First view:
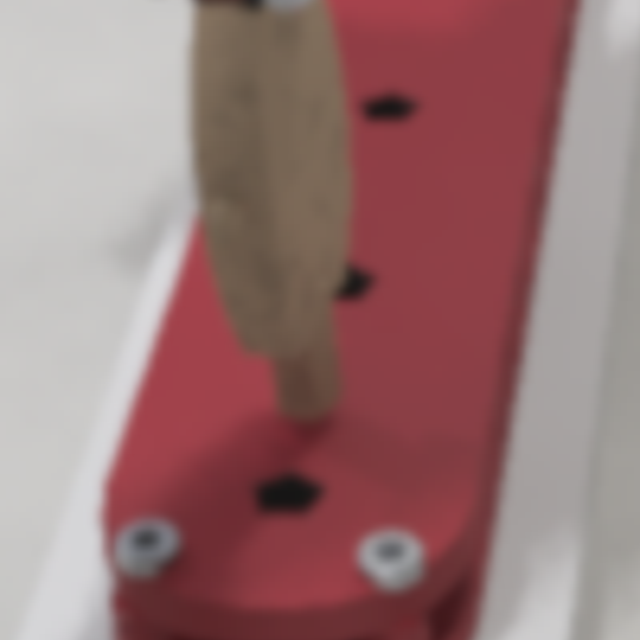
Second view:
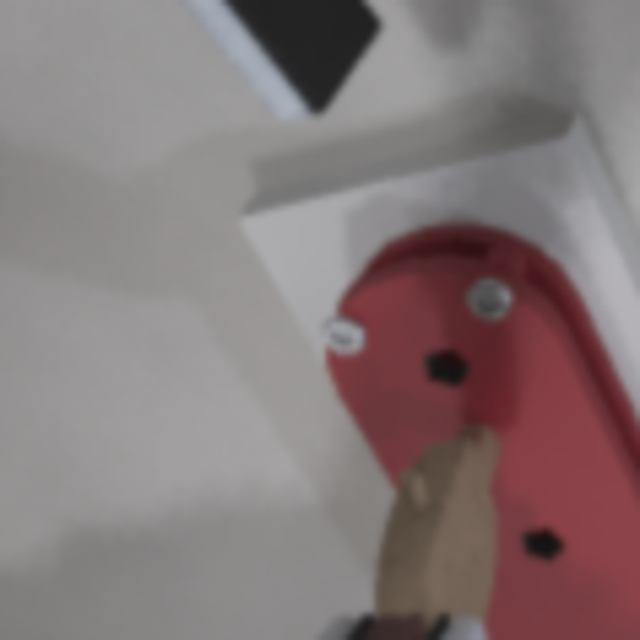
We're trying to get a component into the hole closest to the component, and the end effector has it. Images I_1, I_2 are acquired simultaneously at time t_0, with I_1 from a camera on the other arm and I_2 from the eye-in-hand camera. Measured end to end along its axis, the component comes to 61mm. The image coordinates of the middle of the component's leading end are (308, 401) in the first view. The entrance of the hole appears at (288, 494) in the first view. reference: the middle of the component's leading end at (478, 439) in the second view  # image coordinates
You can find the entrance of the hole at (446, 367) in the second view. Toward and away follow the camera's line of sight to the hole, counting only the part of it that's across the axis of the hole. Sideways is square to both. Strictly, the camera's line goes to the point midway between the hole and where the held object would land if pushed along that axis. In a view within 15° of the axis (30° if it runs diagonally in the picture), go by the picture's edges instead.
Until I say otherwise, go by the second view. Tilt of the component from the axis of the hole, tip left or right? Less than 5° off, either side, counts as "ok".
ok
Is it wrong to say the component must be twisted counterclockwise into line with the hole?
No
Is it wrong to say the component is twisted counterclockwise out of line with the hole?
Yes
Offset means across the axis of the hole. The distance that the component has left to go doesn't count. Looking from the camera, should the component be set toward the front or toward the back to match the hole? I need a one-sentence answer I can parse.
It should be set toward the front.
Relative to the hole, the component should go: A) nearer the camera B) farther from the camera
A
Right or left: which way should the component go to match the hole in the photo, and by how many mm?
Left, 7.0 mm
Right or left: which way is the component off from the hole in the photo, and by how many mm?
Right, 7.0 mm
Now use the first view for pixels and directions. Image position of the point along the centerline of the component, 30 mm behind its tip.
(264, 85)
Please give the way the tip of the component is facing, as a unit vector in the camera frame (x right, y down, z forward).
[0.10, 0.90, 0.43]
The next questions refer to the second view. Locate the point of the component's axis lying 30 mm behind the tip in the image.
(430, 591)
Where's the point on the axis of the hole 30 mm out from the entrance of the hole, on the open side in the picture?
(378, 516)
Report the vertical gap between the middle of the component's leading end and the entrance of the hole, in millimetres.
1.5 mm
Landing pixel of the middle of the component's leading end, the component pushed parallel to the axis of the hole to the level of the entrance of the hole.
(480, 432)
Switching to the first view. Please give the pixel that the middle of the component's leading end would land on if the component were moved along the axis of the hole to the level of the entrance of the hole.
(309, 416)
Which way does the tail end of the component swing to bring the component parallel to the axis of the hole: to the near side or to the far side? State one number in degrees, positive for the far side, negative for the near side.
-1
